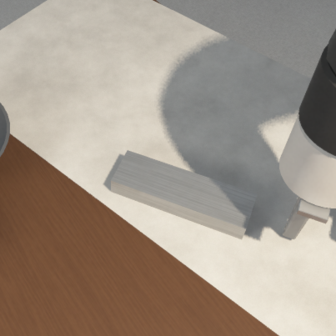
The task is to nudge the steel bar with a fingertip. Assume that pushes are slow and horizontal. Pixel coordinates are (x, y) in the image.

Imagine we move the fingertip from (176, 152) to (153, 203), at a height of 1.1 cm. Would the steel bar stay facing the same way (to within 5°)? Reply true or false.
false
